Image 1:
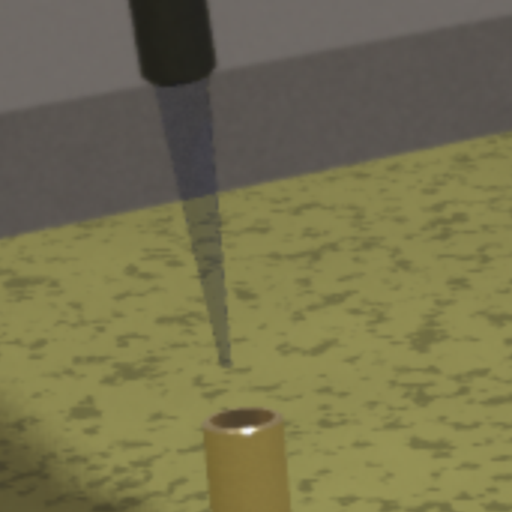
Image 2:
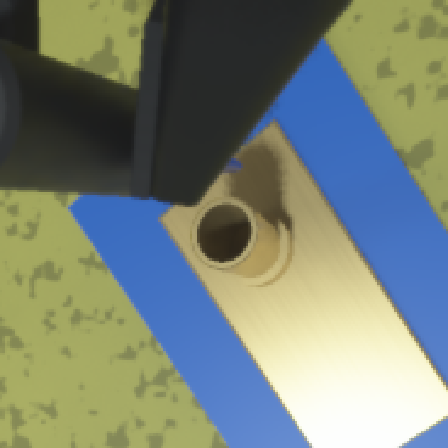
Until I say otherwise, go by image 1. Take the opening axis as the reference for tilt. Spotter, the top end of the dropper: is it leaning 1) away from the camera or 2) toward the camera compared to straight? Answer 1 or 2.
2
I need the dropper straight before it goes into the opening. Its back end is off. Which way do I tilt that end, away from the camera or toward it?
Away from the camera.
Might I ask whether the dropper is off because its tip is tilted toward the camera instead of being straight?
No
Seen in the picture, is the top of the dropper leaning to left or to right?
left
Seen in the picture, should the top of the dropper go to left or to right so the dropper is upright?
right
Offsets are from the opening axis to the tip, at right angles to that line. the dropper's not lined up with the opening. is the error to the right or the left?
to the left
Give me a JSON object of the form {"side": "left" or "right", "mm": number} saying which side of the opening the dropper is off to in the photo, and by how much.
{"side": "left", "mm": 1.8}
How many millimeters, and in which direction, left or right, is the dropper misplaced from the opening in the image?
1.8 mm, left
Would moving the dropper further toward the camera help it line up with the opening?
Yes
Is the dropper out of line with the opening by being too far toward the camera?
No
